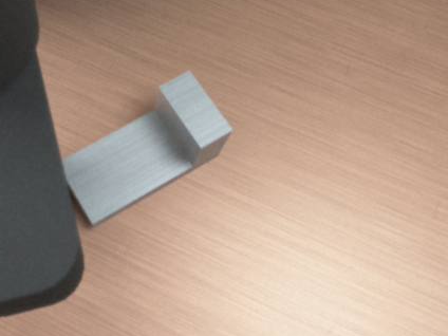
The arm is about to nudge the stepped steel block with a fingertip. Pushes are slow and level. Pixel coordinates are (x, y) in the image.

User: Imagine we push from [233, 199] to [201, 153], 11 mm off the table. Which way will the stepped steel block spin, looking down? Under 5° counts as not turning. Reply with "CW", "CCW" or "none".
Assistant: CCW
